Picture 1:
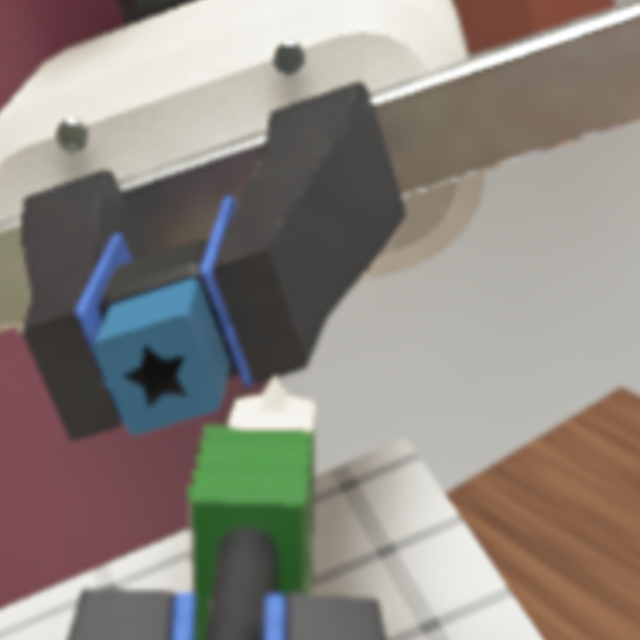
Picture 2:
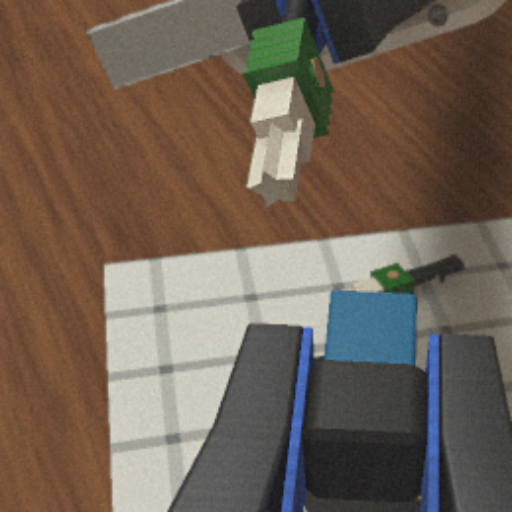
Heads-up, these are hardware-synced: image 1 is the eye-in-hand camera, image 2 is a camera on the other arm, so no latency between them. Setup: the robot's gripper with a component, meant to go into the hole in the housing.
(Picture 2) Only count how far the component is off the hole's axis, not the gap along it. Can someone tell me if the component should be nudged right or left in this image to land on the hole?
It should be nudged right.

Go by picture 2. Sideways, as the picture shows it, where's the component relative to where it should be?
Too far left
